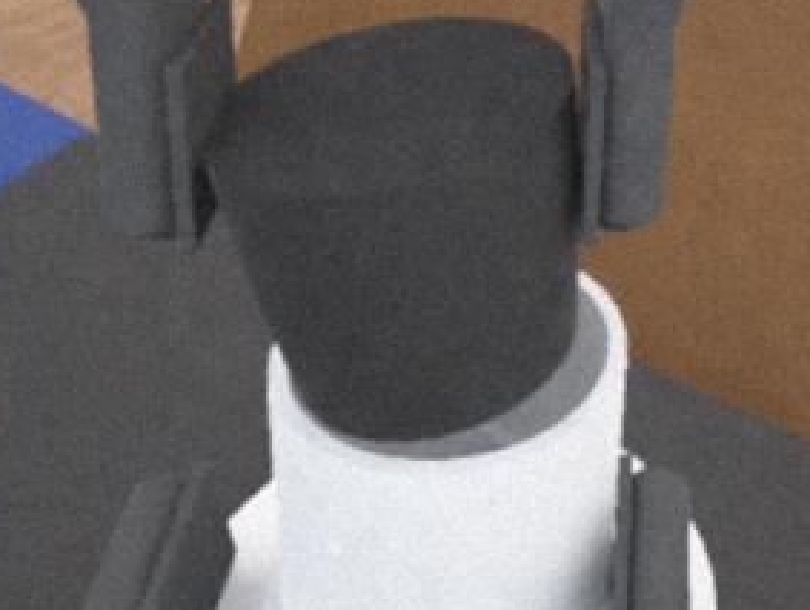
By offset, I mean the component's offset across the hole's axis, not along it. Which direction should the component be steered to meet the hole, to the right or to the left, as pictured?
It should be steered to the right.
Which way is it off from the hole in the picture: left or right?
Left
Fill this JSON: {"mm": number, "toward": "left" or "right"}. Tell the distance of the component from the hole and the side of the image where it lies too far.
{"mm": 1, "toward": "left"}
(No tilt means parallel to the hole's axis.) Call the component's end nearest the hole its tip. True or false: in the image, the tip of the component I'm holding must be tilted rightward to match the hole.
False
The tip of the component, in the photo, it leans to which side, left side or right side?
right
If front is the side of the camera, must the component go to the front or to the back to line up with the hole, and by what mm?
To the back, 2 mm.
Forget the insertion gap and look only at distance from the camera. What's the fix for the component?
Move it away from the camera.
